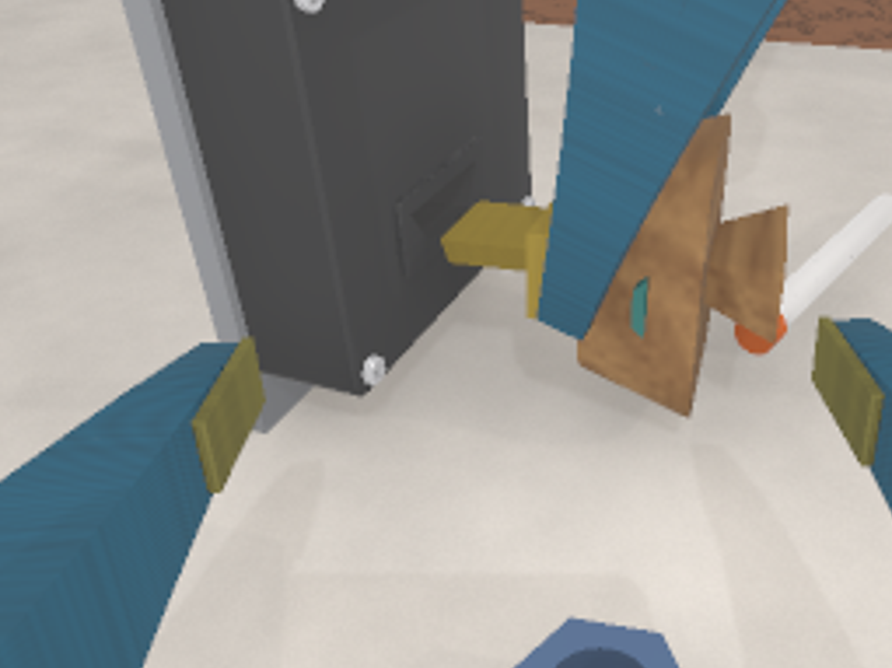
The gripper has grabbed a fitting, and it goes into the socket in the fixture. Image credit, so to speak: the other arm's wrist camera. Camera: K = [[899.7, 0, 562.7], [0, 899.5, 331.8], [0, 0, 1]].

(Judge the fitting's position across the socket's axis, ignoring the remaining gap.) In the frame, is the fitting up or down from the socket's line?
It's down from the line in the frame.
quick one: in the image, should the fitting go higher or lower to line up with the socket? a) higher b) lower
a
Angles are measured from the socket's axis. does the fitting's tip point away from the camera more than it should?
no
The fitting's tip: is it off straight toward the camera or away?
Toward, by 8°.
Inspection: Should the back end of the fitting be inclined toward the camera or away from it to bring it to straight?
The back end should be inclined 8° toward the camera.
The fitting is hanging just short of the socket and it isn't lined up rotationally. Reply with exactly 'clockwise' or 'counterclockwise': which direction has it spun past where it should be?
clockwise
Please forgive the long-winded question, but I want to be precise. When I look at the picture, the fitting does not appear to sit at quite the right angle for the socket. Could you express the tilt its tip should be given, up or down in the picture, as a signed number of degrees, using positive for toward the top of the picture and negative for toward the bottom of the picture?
+3°
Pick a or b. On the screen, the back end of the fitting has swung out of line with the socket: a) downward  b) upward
b
